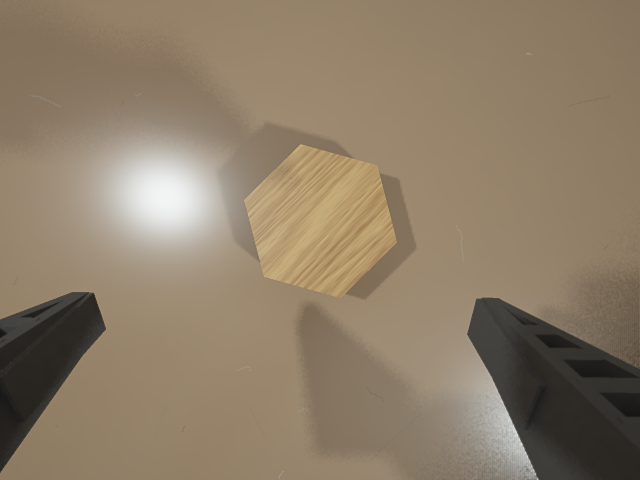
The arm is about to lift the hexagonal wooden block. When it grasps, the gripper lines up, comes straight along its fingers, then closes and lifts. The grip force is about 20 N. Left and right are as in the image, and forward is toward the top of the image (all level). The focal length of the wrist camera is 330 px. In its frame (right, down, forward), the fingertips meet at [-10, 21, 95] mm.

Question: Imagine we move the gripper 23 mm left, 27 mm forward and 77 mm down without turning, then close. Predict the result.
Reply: A finger hits the hexagonal wooden block on the way in.

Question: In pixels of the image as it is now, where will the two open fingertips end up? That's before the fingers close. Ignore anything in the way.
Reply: [155, 227] and [360, 230]

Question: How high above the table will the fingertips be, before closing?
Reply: 18 mm
